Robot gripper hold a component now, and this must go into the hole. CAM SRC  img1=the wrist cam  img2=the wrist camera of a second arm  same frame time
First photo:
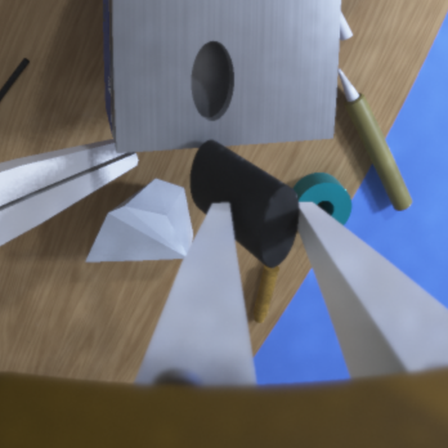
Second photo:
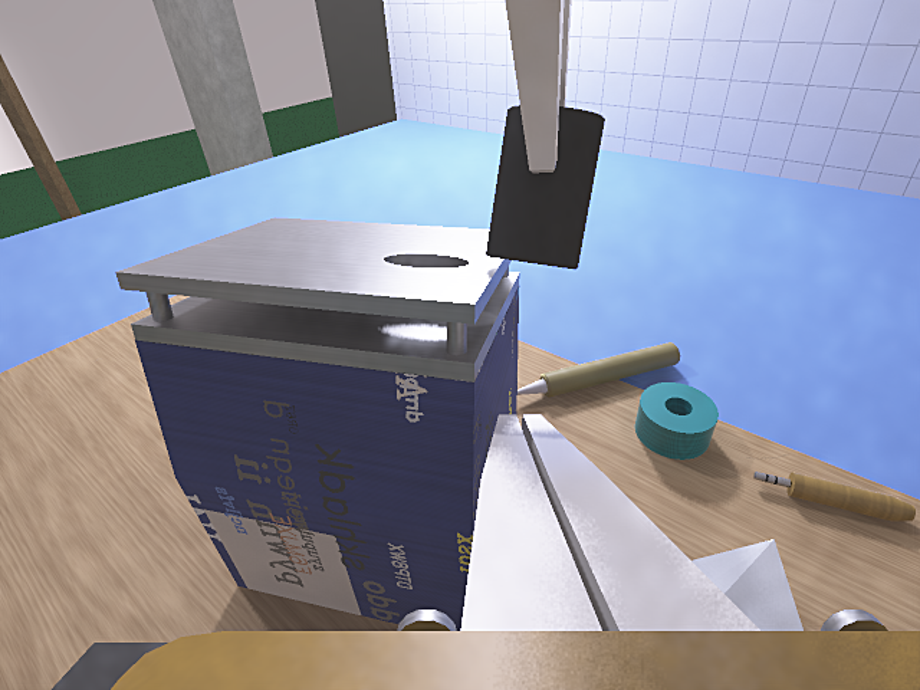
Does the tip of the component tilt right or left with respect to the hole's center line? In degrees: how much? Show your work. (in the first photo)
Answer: Tip at (207, 175)
30 mm back along its center line: (264, 218)
If it were straight, that would be at (236, 215)
The difference has a component of 30.1 px right
At about 3.68 px/mm, that's 30.1 / 3.68 = 8.2 mm
Its rear end leans asin(8.2 / 30) = 16° that way, so its tip points left
=> 16° left
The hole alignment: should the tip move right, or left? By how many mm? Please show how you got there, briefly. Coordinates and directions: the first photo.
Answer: Tip at (207, 175), hole at (212, 81)
Gap along the axis ≈ 2.0 mm
Pushed straight in, it lands at (205, 173)
Its miss has a component of 7.1 px left
Scale that way ≈ 3.18 px/mm
Offset = 7.1 / 3.18 = 2.2 mm
=> 2.2 mm right
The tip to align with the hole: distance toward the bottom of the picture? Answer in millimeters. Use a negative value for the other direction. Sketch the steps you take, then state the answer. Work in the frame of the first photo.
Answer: Tip at (207, 175), hole at (212, 81)
Gap along the axis ≈ 2.0 mm
Pushed straight in, it lands at (205, 173)
Its miss has a component of 91.7 px toward the bottom of the picture
Scale that way ≈ 3.17 px/mm
Offset = 91.7 / 3.17 = 28.9 mm
=> -28.9
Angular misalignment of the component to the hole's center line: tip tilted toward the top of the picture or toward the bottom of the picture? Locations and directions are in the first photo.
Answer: up
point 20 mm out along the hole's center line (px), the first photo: (232, 93)
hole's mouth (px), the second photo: (426, 260)
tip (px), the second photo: (530, 262)
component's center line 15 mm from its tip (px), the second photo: (540, 203)
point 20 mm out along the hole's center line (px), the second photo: (423, 185)
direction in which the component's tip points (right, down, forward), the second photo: [-0.14, 0.97, 0.18]
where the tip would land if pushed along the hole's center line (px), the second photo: (530, 270)
